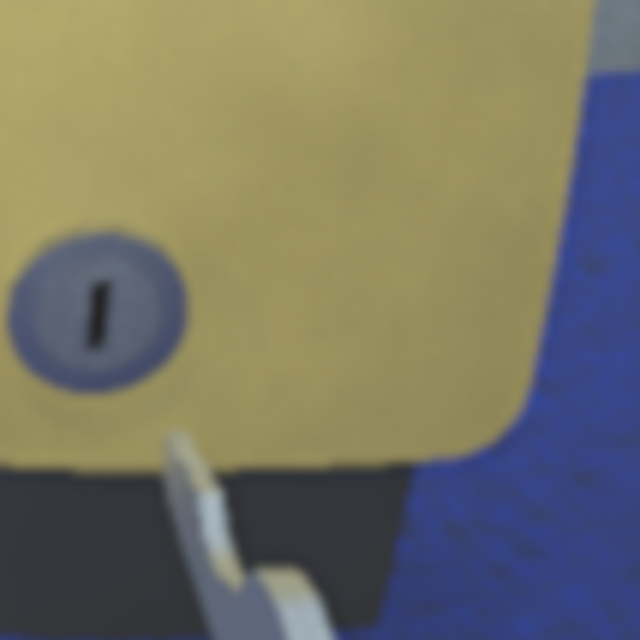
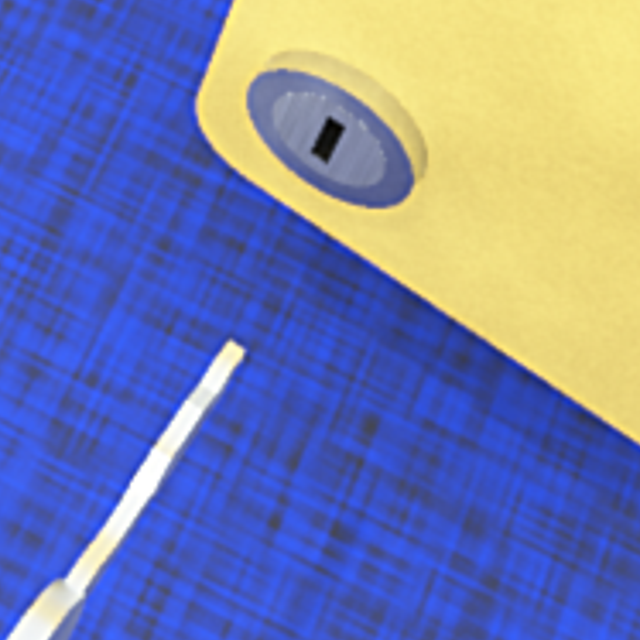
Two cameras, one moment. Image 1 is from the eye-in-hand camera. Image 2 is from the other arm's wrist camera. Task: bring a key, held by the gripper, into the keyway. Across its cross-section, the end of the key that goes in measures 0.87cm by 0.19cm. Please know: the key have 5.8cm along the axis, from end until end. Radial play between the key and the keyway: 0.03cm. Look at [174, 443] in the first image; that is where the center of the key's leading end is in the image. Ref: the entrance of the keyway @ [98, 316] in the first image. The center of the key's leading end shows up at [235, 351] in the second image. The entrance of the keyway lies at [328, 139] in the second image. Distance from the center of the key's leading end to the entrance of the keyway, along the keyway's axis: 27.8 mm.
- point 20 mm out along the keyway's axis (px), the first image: [117, 394]
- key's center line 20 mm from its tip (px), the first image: [213, 550]
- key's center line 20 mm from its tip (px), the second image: [139, 496]
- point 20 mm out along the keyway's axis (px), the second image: [237, 265]
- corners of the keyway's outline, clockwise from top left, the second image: [328, 114], [346, 126], [327, 164], [310, 152]
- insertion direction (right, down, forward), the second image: [0.59, -0.63, 0.51]
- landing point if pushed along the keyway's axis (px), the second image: [362, 171]
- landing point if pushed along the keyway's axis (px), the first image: [139, 329]
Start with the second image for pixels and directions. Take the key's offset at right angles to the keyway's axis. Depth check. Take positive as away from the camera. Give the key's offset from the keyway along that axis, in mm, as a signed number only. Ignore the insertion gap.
+1.3
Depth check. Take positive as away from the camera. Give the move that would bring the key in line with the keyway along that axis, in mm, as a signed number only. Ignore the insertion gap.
-1.3
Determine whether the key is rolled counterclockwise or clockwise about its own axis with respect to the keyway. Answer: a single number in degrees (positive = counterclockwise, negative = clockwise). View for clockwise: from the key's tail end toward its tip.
3
